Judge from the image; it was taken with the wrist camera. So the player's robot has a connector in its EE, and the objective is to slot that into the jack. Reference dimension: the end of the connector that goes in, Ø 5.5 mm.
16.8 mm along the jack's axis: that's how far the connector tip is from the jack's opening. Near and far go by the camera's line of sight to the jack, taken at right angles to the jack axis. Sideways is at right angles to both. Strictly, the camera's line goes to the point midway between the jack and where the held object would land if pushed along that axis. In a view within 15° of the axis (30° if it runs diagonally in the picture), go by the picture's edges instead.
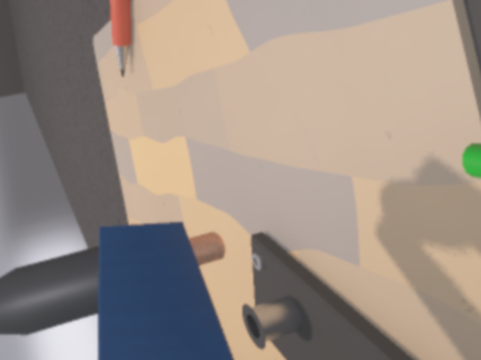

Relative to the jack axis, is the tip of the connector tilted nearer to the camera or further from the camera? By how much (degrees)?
0.0°
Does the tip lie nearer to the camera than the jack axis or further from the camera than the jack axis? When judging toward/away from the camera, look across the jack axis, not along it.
nearer
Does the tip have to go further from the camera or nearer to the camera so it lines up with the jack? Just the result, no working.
further
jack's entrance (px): (253, 326)
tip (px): (220, 244)
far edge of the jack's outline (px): (249, 326)
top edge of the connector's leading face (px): (217, 234)
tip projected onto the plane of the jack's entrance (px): (292, 223)
